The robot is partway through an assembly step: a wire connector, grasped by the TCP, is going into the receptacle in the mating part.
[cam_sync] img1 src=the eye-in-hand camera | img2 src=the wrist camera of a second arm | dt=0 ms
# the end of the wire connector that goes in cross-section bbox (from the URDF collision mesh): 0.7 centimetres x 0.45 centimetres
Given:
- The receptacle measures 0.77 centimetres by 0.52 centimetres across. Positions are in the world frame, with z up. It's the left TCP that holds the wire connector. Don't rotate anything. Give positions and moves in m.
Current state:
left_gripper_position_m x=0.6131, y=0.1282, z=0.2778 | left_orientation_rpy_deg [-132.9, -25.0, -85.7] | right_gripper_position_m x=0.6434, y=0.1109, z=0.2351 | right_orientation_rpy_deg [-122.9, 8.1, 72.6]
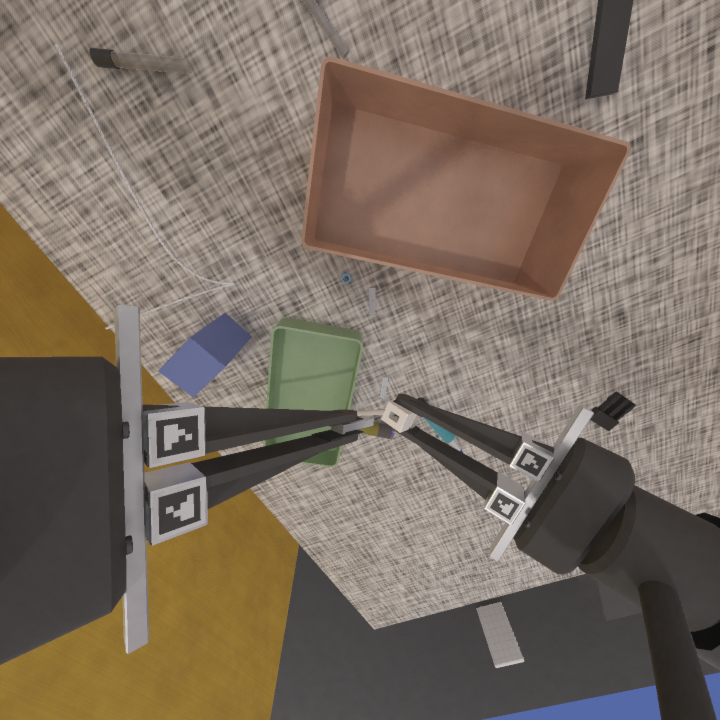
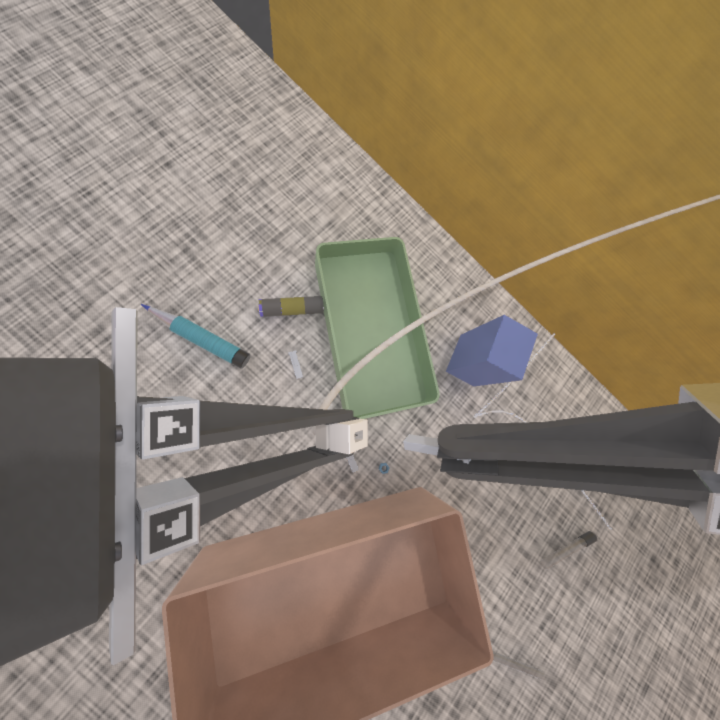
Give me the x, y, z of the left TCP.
x=0.6131, y=0.1282, z=0.2778
